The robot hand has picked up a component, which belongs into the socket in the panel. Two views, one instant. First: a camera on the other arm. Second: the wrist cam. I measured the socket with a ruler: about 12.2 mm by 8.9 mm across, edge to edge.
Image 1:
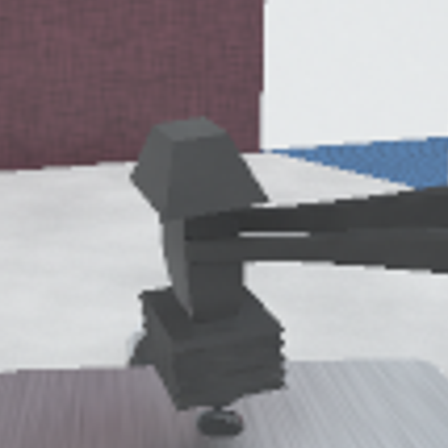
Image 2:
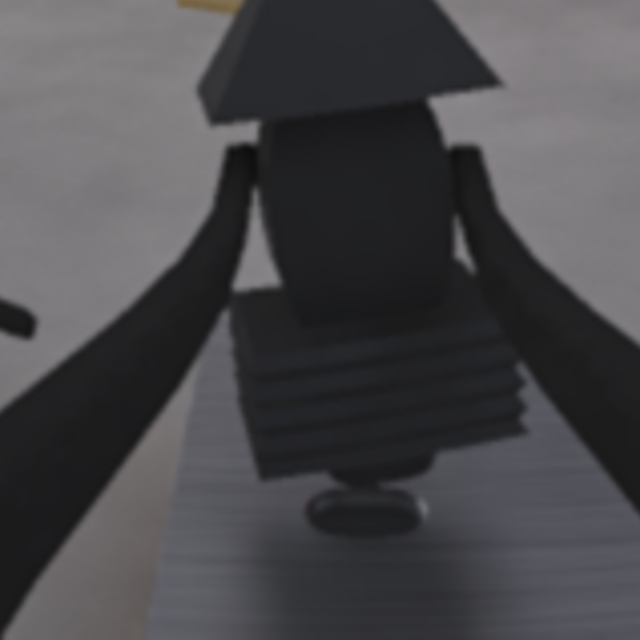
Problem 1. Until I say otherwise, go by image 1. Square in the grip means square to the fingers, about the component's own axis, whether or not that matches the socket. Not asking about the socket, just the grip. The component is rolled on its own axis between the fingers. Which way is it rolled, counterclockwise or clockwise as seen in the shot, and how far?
Counterclockwise, 9.8°
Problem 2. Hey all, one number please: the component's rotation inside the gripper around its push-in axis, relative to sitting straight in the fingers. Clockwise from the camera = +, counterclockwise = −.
-9.8°
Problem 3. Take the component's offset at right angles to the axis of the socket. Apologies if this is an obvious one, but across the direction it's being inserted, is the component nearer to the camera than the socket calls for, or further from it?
further
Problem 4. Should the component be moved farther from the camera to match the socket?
No
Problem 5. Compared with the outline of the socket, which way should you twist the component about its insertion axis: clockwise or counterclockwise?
Twist it clockwise.
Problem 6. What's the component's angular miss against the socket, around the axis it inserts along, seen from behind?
10.1 degrees counterclockwise
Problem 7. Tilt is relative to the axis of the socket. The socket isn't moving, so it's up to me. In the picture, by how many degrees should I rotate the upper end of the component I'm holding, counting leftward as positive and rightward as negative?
-5.3°
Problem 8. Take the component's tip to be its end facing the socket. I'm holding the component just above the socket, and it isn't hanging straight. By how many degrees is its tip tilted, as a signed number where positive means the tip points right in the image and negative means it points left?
5.3°
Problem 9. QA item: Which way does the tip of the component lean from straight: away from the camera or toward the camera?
The tip leans 6.7° away from the camera.
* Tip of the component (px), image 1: (215, 393)
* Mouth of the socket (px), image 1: (219, 423)
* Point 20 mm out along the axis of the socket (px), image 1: (220, 327)
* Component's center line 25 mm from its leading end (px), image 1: (204, 277)
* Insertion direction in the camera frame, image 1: [0.00, 0.96, 0.28]
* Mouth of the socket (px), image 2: (365, 511)
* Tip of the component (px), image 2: (381, 466)
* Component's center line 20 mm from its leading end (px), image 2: (364, 297)
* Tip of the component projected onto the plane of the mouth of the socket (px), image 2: (380, 508)
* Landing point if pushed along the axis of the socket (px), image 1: (215, 419)
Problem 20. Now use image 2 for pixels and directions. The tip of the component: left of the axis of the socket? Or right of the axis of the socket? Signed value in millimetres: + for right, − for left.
2
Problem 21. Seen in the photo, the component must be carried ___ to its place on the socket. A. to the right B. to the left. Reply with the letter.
B
